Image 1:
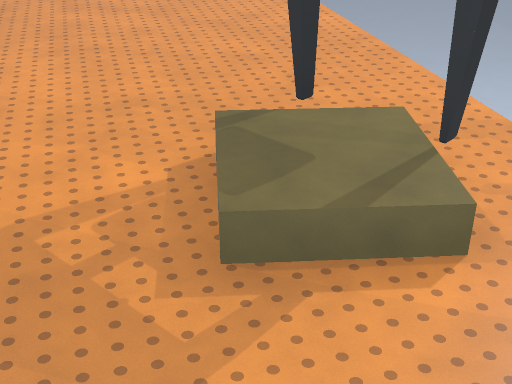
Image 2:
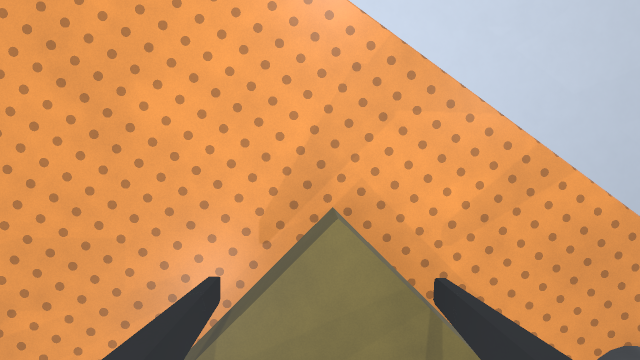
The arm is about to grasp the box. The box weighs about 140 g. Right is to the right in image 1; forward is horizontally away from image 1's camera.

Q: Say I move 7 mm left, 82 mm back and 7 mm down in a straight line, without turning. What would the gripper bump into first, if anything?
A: The box
